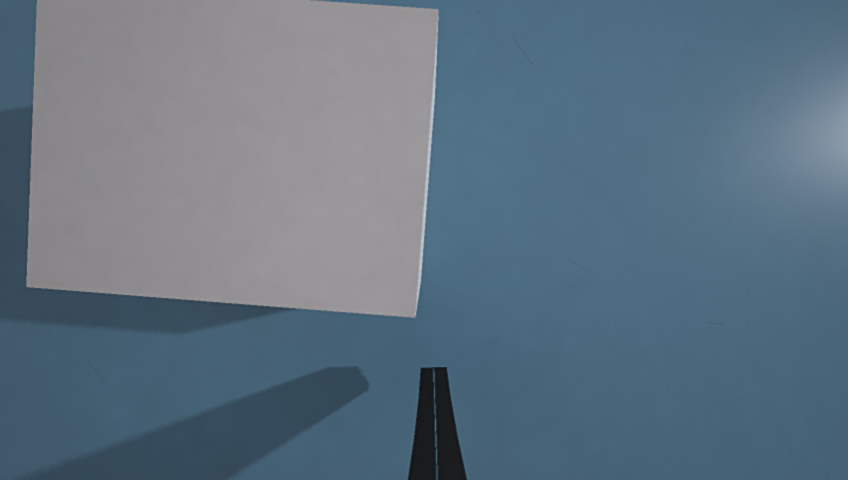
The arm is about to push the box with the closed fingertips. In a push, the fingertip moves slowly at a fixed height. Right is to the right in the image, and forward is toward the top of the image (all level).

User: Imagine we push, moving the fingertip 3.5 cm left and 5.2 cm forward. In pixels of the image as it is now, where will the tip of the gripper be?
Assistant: (288, 164)

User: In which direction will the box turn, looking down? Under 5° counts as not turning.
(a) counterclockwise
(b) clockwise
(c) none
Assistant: a

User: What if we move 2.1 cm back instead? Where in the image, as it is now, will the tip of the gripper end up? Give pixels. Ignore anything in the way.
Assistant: (433, 459)

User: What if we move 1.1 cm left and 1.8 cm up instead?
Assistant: (380, 412)

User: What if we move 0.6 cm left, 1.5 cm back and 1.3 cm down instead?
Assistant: (411, 412)
